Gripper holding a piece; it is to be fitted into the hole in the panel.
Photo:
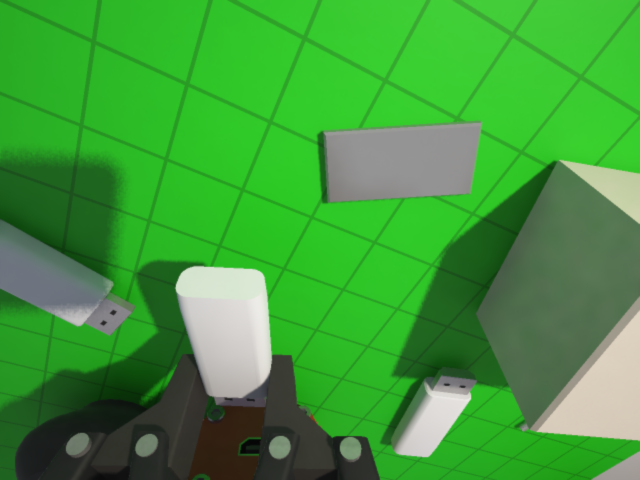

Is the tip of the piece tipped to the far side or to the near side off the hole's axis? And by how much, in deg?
7.7° to the far side

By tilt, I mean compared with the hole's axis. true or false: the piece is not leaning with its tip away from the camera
false

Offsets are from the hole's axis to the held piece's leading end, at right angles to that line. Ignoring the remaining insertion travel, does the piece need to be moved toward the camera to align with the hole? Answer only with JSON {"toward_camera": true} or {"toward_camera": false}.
{"toward_camera": false}

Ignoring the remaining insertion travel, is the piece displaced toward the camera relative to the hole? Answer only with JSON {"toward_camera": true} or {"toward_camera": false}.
{"toward_camera": true}

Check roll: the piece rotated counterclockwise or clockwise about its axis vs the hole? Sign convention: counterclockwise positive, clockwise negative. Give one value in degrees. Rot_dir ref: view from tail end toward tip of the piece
-2.1
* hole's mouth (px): (262, 446)
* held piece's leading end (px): (242, 398)
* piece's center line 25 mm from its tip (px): (233, 350)
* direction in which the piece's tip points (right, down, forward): [-0.05, 0.75, 0.66]
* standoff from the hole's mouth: 32.1 mm
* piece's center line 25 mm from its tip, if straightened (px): (233, 340)
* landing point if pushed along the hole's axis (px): (251, 456)
